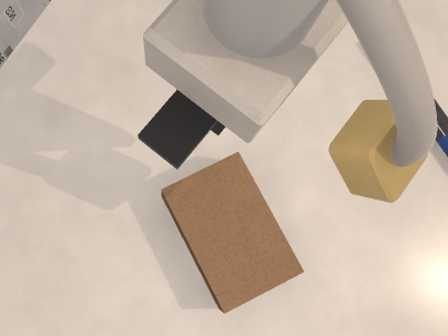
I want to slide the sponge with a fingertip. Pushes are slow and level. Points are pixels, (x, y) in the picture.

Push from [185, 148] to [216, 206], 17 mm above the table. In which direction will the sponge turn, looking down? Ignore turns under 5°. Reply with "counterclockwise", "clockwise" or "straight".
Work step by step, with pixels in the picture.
In the picture, it goes mostly down.
The center of mass is at [228, 231].
The push's line passes through the center of mass.
Pushing down, through the center of mass, slides it with almost no turn.
Answer: straight
